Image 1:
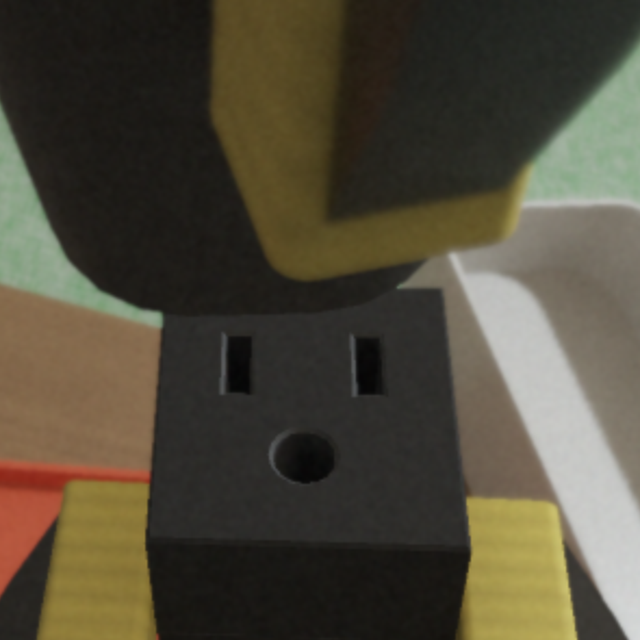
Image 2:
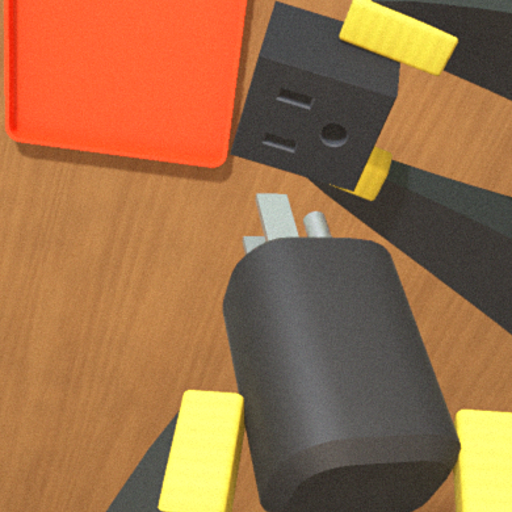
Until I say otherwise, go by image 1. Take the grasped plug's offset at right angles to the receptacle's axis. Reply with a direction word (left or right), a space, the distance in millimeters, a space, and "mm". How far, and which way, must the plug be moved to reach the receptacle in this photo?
right 4 mm
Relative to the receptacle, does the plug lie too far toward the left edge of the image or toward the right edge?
It lies too far toward the left edge.
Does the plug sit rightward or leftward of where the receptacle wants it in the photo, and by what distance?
Leftward, 4 mm
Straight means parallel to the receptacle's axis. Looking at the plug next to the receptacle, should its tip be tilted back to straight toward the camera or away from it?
Its tip should be tilted back toward the camera.
